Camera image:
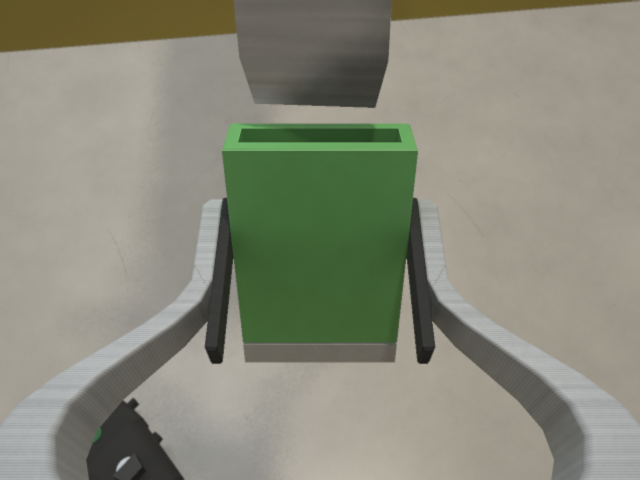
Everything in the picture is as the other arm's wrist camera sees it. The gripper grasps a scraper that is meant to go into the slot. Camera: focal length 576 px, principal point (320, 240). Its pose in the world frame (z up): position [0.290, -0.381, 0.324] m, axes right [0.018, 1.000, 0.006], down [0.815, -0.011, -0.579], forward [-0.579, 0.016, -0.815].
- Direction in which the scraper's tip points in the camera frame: [0.02, 0.81, 0.58]
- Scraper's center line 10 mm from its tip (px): (313, 45)

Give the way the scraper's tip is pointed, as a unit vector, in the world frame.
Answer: [0.32, 0.02, -0.95]
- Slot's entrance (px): (319, 135)

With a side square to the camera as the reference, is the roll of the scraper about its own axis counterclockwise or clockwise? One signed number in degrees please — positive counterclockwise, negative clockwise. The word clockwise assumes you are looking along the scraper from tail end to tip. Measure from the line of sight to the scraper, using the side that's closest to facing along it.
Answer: -8
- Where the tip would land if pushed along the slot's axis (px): (314, 131)
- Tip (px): (314, 104)
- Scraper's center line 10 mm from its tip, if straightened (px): (314, 45)

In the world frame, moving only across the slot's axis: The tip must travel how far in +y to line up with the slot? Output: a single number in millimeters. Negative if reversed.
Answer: 0.9

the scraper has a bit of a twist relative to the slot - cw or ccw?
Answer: cw

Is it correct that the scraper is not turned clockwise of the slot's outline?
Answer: No
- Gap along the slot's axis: 4.9 mm
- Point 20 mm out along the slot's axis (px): (319, 14)

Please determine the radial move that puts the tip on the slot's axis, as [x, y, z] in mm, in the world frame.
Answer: [1.6, 0.9, 0.6]
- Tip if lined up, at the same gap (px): (319, 108)
